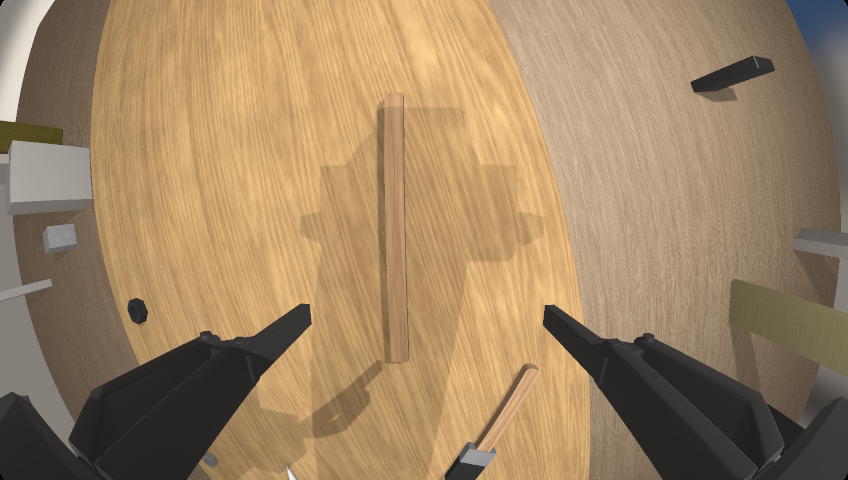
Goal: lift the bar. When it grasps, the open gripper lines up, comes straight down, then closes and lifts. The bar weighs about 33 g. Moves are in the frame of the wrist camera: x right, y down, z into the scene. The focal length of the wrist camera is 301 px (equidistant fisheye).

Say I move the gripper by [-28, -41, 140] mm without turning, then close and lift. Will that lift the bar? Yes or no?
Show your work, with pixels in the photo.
Open fingertips: [336, 232] and [453, 232]
Their height above the table: 9 mm
Way in: clear.
The fingers overlap it by 3 mm from their tips.
Width at the pads: 16 mm
Once gripped, the pads press on it head-on.
Weight: about 33 g
Center of mass: [395, 231], 1 mm horizontally from the middle of where it's gripped
The pads can hold that.
Answer: Yes

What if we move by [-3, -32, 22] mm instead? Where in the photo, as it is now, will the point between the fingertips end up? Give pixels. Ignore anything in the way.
[420, 245]

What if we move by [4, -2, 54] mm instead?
[432, 293]

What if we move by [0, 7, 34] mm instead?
[426, 315]

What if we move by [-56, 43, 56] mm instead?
[342, 356]
